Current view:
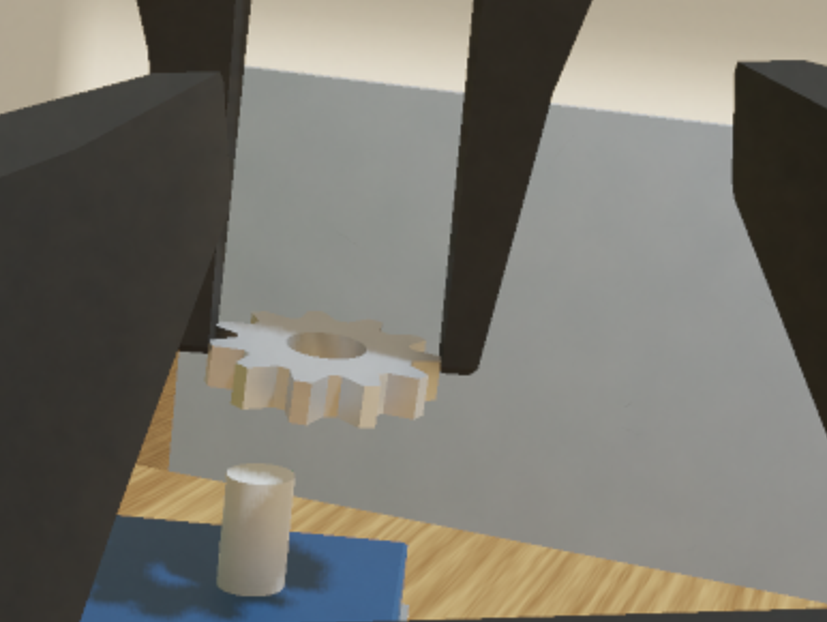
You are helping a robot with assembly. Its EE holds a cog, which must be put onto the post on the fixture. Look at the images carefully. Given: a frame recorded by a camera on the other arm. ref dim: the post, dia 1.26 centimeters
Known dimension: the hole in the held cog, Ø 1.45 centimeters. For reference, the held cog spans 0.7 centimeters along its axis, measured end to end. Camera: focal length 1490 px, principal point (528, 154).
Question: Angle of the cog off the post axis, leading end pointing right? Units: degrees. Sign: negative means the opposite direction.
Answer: -1.6
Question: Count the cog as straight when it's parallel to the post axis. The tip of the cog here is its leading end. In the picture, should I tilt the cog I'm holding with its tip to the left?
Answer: No
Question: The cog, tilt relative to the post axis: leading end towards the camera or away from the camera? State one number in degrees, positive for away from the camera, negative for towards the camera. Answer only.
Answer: 5.1
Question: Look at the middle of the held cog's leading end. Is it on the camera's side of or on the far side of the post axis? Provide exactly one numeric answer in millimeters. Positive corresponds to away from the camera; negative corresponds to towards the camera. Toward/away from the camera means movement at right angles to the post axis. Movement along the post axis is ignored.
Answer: -10
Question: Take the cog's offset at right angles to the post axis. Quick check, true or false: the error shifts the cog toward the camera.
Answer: True
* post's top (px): (260, 473)
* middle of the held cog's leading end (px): (321, 384)
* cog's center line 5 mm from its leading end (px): (324, 358)
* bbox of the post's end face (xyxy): [226, 463, 294, 484]
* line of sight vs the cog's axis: 70.6°
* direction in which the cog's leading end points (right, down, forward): [-0.15, 0.97, 0.17]
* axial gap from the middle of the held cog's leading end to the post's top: 20 mm
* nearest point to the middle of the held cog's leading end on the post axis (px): (271, 367)
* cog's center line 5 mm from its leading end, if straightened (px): (324, 357)
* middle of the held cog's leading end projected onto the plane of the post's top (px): (310, 494)
